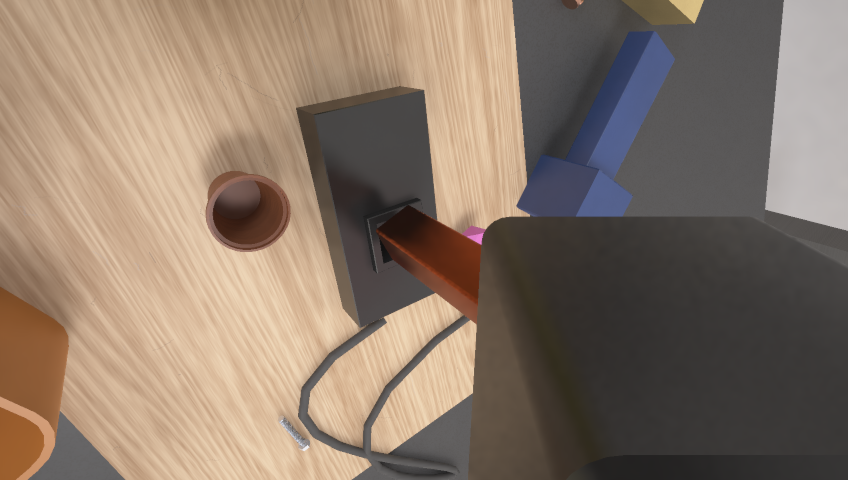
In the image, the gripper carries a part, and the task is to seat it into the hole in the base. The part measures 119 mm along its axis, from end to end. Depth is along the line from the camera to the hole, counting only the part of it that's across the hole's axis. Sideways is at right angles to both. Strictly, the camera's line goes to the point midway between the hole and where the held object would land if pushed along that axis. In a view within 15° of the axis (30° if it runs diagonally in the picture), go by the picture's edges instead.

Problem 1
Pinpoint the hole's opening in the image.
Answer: (399, 237)

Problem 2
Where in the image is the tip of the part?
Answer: (401, 233)

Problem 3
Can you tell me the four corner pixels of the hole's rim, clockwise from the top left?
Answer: (376, 224), (415, 210), (420, 248), (383, 263)

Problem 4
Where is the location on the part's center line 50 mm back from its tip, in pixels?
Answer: (468, 277)

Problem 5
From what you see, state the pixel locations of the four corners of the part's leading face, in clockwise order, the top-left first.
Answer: (374, 230), (409, 203), (425, 235), (393, 261)

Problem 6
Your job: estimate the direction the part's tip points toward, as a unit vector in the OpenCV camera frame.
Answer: [-0.54, -0.34, 0.77]

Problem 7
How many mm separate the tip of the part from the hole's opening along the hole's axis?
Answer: 11.0 mm

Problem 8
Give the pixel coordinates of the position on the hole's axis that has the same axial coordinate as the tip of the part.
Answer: (411, 244)

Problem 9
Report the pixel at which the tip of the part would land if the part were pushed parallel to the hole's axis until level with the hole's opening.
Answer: (389, 225)

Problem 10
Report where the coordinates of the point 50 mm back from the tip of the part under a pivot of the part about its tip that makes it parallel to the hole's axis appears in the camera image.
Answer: (468, 277)

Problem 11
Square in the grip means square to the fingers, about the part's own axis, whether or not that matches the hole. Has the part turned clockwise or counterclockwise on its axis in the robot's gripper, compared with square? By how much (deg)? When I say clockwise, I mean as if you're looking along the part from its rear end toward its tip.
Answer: counterclockwise, 26.8°

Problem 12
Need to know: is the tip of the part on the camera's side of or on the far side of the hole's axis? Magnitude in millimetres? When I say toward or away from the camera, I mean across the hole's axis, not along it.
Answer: camera's side, 8.7 mm

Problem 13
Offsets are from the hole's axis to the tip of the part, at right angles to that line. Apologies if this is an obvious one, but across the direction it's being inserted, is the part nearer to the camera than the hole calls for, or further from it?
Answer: nearer

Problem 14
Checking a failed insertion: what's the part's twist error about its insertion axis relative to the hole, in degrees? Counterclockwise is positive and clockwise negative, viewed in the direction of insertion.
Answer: 19.6°

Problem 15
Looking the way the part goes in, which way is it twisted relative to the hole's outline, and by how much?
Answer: Counterclockwise, 19.6°

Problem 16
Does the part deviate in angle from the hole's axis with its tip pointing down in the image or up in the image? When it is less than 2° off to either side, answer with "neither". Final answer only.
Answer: neither

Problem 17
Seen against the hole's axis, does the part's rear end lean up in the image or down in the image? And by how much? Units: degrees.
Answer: 0.0°

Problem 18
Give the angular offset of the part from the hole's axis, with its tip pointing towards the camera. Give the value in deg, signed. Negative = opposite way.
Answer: 0.0

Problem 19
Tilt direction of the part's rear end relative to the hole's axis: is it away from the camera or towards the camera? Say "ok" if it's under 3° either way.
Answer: ok

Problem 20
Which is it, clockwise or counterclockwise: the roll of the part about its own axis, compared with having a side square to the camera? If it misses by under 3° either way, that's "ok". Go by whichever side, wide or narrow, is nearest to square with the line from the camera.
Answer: clockwise
